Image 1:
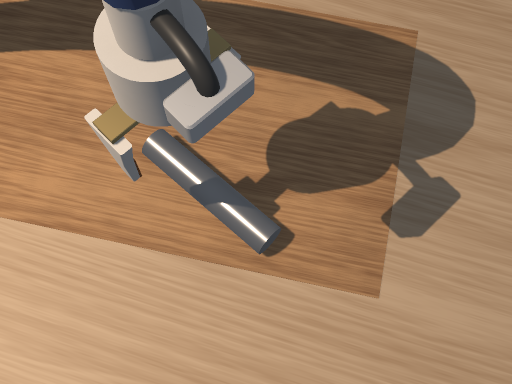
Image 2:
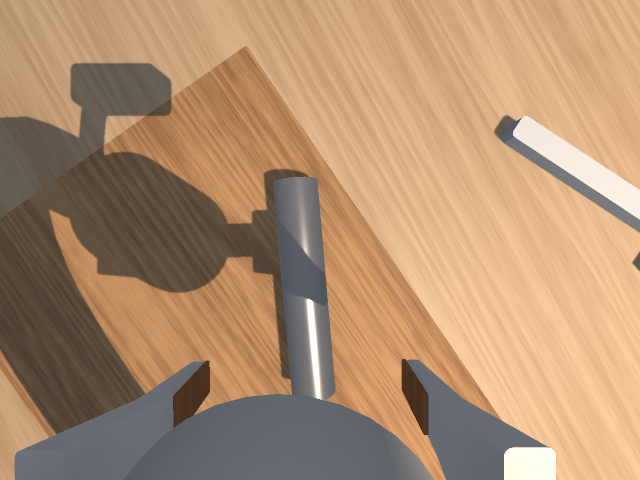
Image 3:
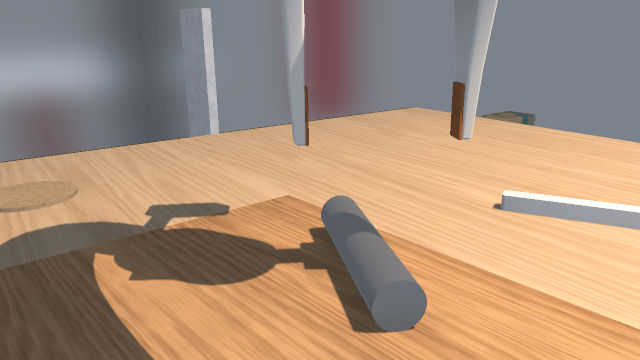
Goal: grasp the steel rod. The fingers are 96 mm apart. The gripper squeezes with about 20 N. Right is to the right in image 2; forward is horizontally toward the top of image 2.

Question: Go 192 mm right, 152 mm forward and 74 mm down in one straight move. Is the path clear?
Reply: Yes
